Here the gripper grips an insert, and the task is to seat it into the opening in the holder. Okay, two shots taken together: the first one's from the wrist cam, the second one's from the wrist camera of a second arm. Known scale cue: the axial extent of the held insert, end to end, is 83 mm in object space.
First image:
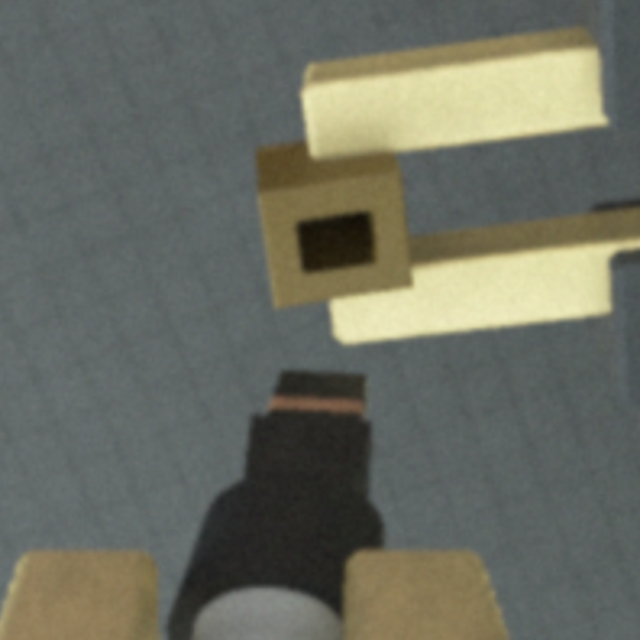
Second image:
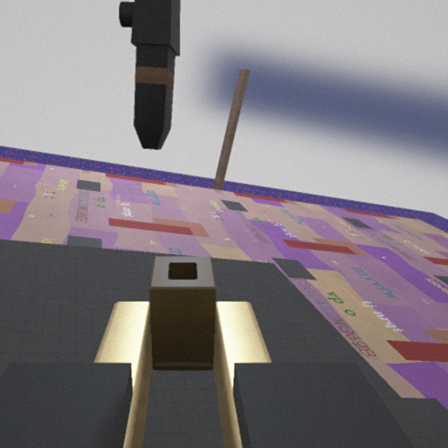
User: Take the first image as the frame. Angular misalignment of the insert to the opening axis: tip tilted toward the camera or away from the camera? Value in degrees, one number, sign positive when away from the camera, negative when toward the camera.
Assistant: +4
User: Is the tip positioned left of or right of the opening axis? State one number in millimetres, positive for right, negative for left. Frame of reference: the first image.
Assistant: -4.1
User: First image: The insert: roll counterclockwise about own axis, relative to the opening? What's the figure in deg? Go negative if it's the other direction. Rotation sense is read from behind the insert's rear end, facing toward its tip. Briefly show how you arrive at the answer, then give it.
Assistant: Across its tip, its midline runs from [304, 385] to [347, 387]
Matched to the opening, that would run from [304, 388] to [347, 384]
So it's rolled about 9° clockwise
So: -9
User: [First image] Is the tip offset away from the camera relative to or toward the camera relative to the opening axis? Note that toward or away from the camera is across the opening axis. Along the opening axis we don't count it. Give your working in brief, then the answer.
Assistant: The first image: tip at [326, 386], opening at [337, 242]
The second image: tip at [152, 149], opening at [182, 270]
Let g be the gap along the axis, d the offset away from the first image's camera, and s the offset to the right in the first image
s ≈ -4.1 mm
In the first image it looks 14.7 mm out along the axis: 0.31 g + 0.95 d + 0.03 s = 14.7
In the second image it looks 26.7 mm out along the axis: 0.9 g - 0.01 d - 0.43 s = 26.7
Solving: g = 27.8 mm, d = 6.5 mm
So: away
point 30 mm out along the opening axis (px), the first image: [355, 330]
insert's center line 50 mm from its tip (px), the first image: [276, 609]
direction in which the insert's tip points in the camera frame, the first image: [0.11, -0.39, 0.92]
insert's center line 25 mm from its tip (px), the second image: [158, 18]
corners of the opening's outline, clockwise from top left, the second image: [169, 262], [196, 262], [197, 279], [167, 279]
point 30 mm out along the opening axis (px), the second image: [182, 140]
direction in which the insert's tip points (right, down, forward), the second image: [-0.07, 0.94, 0.32]
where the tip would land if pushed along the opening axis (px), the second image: [155, 263]
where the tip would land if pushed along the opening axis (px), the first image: [313, 298]
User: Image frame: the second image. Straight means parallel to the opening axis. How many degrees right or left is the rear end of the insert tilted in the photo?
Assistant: 4° right.
